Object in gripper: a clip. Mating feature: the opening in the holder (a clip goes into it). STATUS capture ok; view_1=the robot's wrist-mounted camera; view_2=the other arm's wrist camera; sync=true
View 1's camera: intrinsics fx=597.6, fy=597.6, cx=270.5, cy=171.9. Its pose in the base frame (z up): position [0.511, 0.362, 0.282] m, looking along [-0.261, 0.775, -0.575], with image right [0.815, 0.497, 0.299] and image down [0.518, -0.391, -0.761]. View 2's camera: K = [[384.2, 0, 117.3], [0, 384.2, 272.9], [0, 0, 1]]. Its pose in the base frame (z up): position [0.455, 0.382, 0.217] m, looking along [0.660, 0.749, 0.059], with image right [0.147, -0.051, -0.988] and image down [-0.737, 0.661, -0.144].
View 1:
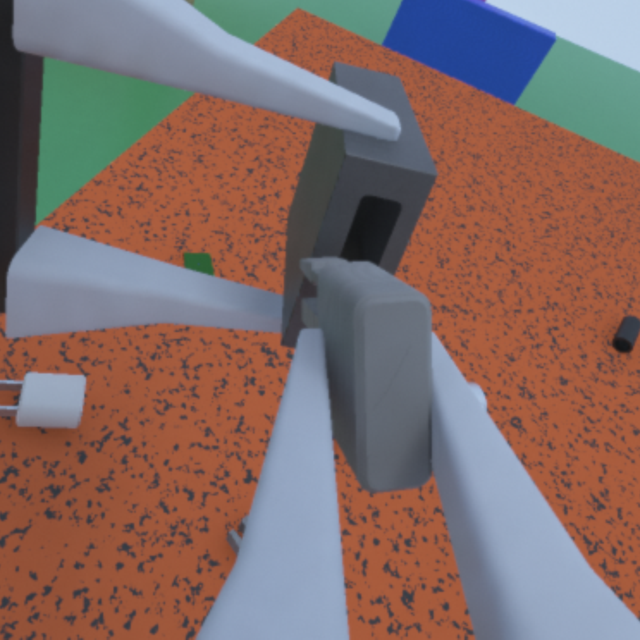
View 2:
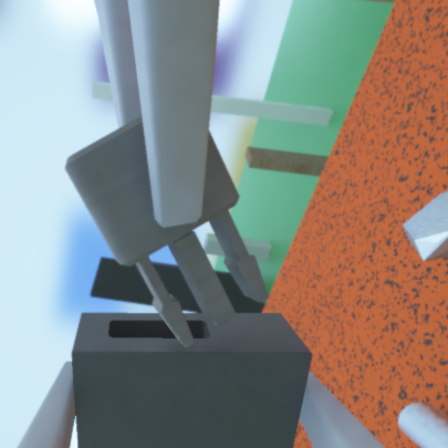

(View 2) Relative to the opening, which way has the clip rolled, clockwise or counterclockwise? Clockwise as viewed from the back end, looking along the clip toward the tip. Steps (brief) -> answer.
Across its tip, its midline runs from (180, 341) to (260, 293)
Matched to the opening, that would run from (177, 337) to (265, 296)
So it's rolled about 14° counterclockwise
Answer: Counterclockwise
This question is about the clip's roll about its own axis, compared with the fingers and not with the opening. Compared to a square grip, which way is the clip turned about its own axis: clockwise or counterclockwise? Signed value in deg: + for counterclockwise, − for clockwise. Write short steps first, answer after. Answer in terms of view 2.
Across its tip, its midline runs from (180, 341) to (260, 293)
Square in the fingers, that would run from (179, 340) to (261, 293)
So it's rolled about 2° counterclockwise
Answer: 2
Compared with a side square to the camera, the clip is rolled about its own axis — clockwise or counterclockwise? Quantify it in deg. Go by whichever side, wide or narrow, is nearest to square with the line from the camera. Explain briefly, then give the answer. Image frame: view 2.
Across its tip, its midline runs from (180, 341) to (260, 293)
Square to the camera, that would run from (177, 337) to (265, 296)
So it's rolled about 14° counterclockwise
Answer: 14° counterclockwise
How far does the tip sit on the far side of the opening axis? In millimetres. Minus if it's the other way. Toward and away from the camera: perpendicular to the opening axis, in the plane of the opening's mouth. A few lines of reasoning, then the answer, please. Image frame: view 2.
View 2: tip at (220, 317), opening at (158, 328)
View 1: tip at (319, 307), opening at (364, 246)
Let g be the gap along the axis, d the offset away from view 2's camera, and s the offset to the right in view 2
s ≈ 12.7 mm
In view 2 it looks 2.8 mm out along the axis: 0.87 g + 0.5 d - 0.04 s = 2.8
In view 1 it looks -10.1 mm across the axis (right is positive): 0.83 d - 0.56 s = -10.1
Solving: g = 5.9 mm, d = -3.6 mm
Answer: -3.6
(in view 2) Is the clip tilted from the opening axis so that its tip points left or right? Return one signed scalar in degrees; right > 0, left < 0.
29
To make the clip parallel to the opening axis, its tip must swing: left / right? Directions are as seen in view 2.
Left
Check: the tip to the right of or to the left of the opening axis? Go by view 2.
Right
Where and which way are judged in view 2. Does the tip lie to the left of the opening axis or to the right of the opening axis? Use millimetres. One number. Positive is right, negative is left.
12.7
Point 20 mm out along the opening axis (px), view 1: (375, 319)
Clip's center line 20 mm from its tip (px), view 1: (349, 341)
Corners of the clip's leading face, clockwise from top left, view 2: (174, 335), (252, 289), (270, 297), (185, 347)
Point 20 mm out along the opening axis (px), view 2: (161, 241)
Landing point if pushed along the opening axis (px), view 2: (218, 343)
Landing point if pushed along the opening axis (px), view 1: (319, 287)
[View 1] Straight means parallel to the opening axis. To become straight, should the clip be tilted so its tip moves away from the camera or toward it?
It should be tilted so its tip moves toward the camera.
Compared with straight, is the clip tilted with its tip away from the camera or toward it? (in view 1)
It's tilted with its tip away from the camera.
